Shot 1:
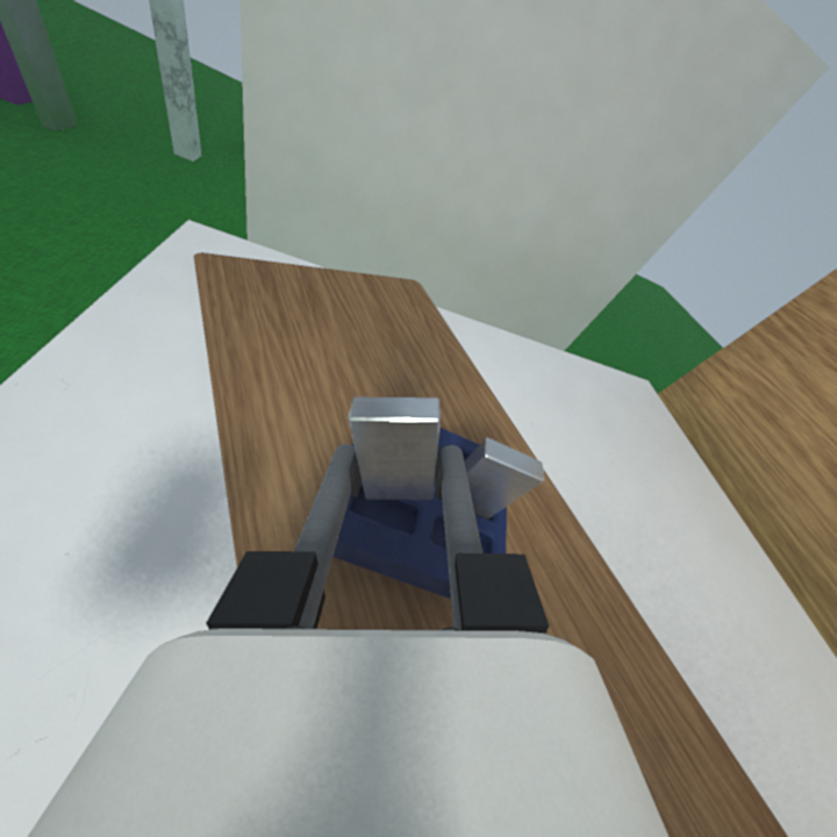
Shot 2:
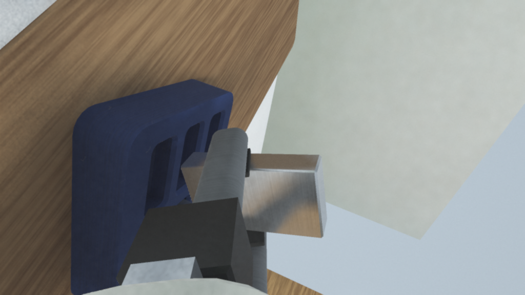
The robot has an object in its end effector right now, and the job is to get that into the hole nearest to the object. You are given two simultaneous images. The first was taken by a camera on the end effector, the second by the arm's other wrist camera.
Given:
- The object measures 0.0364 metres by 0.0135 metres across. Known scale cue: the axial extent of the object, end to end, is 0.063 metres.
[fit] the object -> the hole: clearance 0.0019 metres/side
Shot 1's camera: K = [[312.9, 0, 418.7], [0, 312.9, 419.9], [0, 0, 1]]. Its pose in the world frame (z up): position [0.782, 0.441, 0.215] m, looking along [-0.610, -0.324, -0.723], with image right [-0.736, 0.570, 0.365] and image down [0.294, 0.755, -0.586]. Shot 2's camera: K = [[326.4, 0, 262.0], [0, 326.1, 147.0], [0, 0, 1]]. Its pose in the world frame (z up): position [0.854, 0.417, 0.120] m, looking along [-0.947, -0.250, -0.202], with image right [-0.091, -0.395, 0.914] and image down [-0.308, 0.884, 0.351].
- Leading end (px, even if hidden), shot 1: (400, 489)
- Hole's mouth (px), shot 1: (386, 508)
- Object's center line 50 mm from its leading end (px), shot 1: (396, 428)
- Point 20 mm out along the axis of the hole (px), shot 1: (397, 494)
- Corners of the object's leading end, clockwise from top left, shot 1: (369, 479), (431, 480), (431, 499), (367, 498)
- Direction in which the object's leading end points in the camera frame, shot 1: [-0.01, 0.68, 0.73]
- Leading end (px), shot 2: (196, 189)
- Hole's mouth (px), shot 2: (161, 178)
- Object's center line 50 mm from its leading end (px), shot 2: (293, 195)
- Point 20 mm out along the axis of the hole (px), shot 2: (196, 193)
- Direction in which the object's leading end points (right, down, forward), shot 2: [-0.94, -0.01, 0.34]
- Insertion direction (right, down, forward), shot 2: [-0.91, -0.35, 0.20]
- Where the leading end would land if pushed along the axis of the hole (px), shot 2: (166, 176)
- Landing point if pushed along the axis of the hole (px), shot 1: (390, 501)
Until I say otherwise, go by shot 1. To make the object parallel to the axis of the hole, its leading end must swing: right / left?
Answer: Left
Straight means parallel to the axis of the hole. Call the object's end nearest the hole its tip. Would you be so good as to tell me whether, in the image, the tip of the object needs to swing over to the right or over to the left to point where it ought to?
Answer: It needs to swing 21° over to the left.
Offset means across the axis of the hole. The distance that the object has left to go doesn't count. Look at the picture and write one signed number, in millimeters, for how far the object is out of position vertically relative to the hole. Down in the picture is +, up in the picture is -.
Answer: -4.5 mm
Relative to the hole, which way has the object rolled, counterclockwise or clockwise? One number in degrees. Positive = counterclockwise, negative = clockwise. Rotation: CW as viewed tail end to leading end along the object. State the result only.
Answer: 12
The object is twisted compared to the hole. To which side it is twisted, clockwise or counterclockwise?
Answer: Counterclockwise
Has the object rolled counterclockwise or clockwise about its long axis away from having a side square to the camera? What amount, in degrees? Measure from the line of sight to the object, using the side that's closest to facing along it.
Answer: Clockwise, 6 degrees
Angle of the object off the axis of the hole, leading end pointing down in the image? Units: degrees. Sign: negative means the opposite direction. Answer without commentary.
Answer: 4
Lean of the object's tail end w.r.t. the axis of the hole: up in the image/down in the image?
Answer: Up
